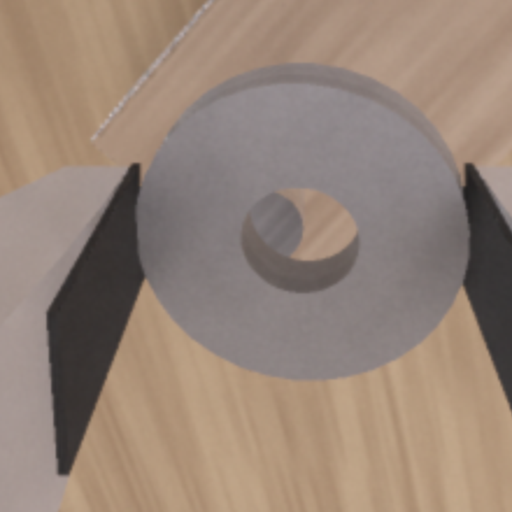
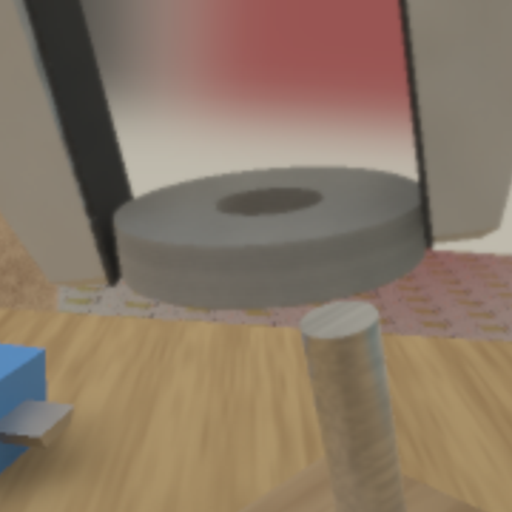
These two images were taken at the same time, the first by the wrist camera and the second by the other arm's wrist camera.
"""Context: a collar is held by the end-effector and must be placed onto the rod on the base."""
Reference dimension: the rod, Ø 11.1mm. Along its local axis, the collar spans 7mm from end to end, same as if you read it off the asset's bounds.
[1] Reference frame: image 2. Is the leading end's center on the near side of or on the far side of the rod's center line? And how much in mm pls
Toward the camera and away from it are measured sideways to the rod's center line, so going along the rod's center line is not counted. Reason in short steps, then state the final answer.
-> Image 2: leading end at [272, 259], rod at [338, 318]
Image 1: leading end at [305, 211], rod at [263, 228]
Let g be the gap along the axis, d the offset away from image 2's camera, and s the offset to the right in image 2
s ≈ -7.2 mm
In image 2 it looks 9.0 mm out along the axis: 0.9 g + 0.44 d + 0.01 s = 9.0
In image 1 it looks -2.6 mm out along the axis: 0.38 g + 0.88 d + 0.28 s = -2.6
Solving: g = 13.2 mm, d = -6.4 mm
So: near side, 6.4 mm
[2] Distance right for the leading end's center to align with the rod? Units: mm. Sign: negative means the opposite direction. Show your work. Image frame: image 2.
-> Leading end at [272, 259], rod at [338, 318]
Gap along the axis ≈ 13.1 mm
Pushed straight on, it lands at [290, 349]
Its miss has a component of 52.4 px left
Scale that way ≈ 7.3 px/mm
Offset = 52.4 / 7.3 = 7.2 mm
So: 7.2
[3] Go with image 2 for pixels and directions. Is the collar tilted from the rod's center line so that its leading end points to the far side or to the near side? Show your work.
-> Leading end at [272, 259]
10 mm back along its center line: [266, 180]
If it were straight, that would be at [257, 183]
The difference has a component of 2.4 px to the far side
At about 2.57 px/mm, that's 2.4 / 2.57 = 0.9 mm
Its rear end leans asin(0.9 / 10) = 5° that way, so its leading end points to the near side
So: near side
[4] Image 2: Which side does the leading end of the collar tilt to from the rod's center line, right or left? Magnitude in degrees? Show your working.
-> Leading end at [272, 259]
10 mm back along its center line: [266, 180]
If it were straight, that would be at [257, 183]
The difference has a component of 9.2 px right
At about 8.14 px/mm, that's 9.2 / 8.14 = 1.1 mm
Its rear end leans asin(1.1 / 10) = 6° that way, so its leading end points left
So: left, 6 deg
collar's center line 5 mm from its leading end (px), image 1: [301, 231]
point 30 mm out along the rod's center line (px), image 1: [251, 335]
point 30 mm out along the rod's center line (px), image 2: [302, 102]
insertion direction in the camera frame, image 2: [0.19, 0.82, 0.54]
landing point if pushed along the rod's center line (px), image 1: [305, 176]
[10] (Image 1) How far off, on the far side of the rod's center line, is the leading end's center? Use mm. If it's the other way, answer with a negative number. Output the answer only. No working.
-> -7.9
